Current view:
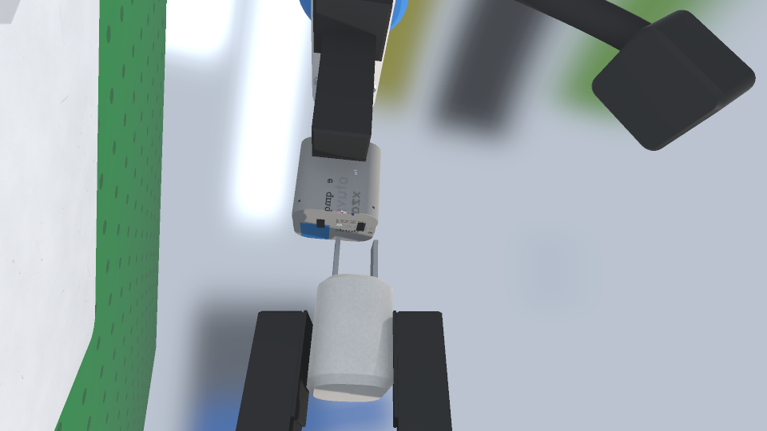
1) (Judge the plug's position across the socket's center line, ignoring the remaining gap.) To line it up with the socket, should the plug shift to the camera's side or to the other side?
the camera's side
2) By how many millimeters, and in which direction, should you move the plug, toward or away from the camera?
11.9 mm toward the camera
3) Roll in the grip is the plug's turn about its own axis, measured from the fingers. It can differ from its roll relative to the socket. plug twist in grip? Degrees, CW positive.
+11°
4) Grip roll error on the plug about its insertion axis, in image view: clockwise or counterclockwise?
clockwise
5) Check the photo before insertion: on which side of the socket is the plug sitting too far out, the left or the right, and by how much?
The right, 5.4 mm
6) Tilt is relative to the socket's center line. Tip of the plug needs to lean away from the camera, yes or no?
No
